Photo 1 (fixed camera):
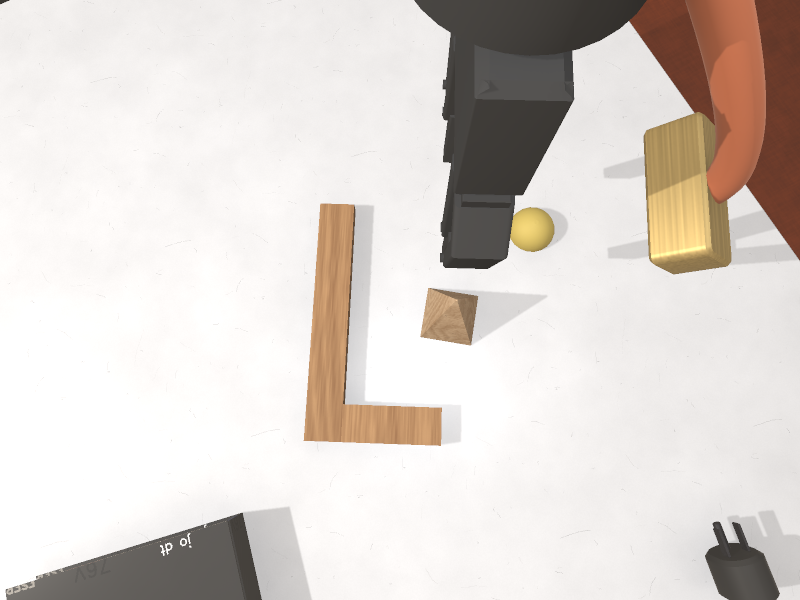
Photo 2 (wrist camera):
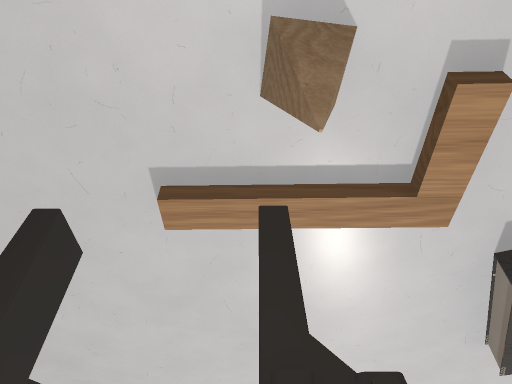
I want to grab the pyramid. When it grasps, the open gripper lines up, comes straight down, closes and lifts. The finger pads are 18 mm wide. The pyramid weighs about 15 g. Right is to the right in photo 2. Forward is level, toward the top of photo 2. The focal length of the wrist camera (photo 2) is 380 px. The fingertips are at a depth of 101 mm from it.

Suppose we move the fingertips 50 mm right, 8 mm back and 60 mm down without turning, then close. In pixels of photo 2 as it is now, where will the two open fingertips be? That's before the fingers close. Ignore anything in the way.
[257, 132] and [384, 130]

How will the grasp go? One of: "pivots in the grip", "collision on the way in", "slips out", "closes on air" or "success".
success
